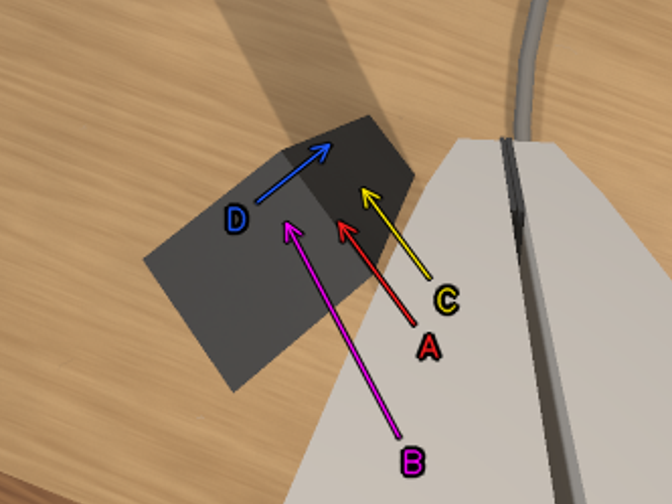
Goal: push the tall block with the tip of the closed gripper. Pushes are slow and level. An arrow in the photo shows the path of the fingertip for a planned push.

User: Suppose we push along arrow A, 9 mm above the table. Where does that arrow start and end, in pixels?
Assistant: From (413, 324) to (339, 223)

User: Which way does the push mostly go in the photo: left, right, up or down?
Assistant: up

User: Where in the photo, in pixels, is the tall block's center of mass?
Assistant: (326, 202)

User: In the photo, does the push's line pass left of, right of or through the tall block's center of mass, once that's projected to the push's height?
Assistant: Left of it

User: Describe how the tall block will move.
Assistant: It slides, and turns clockwise by about 25° (seen from above).
